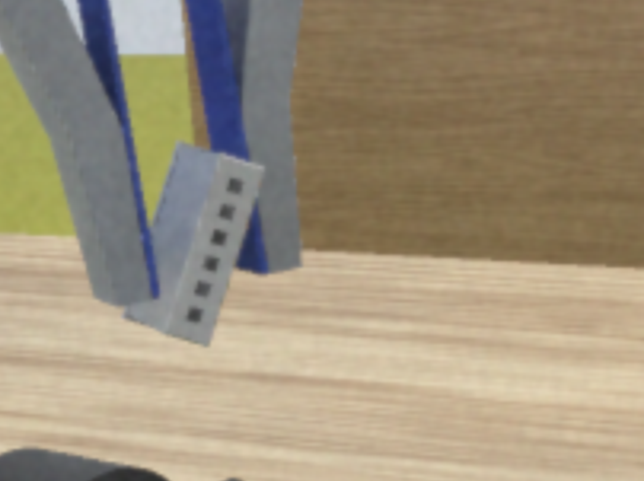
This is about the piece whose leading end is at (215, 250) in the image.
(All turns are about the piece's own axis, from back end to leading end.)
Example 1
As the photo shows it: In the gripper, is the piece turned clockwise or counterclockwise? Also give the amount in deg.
28° clockwise
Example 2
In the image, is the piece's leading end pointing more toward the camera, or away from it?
toward
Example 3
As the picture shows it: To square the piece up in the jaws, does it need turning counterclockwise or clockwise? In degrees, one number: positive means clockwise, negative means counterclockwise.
-28
